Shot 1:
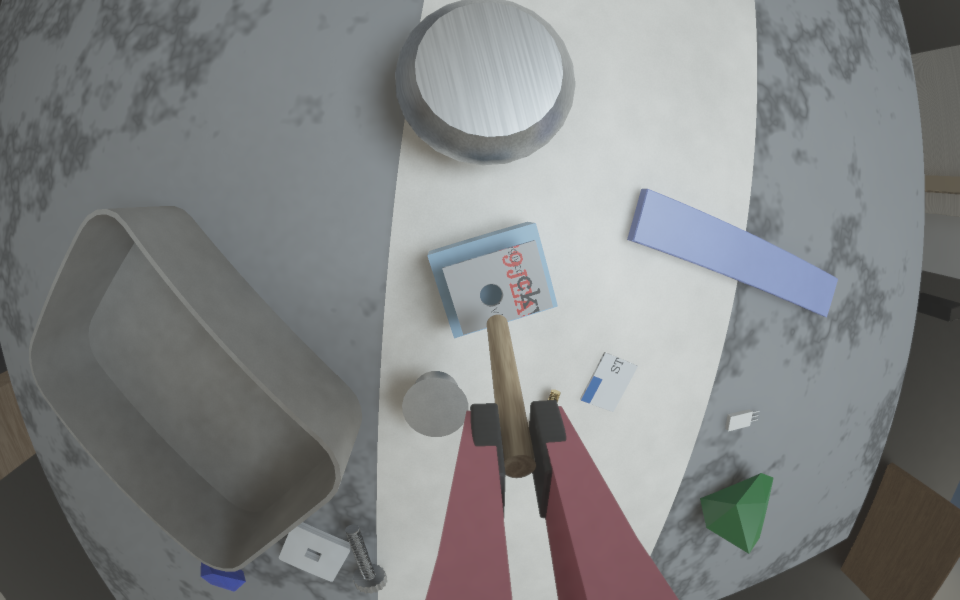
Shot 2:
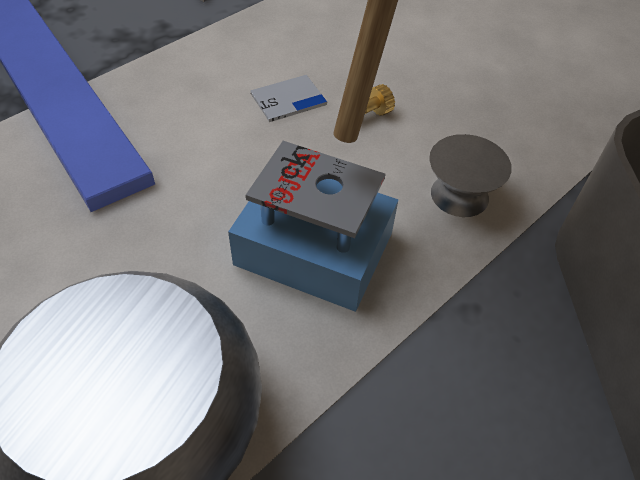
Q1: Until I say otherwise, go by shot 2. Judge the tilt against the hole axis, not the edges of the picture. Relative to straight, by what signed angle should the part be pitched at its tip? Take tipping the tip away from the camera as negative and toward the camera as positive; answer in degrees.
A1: -9°
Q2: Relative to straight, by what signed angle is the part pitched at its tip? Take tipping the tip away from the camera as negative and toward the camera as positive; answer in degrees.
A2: +9°
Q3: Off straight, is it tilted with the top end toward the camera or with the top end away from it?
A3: Top away
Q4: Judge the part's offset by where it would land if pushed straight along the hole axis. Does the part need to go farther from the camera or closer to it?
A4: Closer to the camera, by 7.0 mm.
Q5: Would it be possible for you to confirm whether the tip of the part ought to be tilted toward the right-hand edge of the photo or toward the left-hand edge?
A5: It ought to be tilted toward the right-hand edge.
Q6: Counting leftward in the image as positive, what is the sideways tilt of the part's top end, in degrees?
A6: -9°
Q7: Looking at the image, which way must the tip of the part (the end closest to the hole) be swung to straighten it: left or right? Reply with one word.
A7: right
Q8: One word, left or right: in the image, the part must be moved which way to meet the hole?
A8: left
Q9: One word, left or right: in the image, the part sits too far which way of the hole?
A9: right
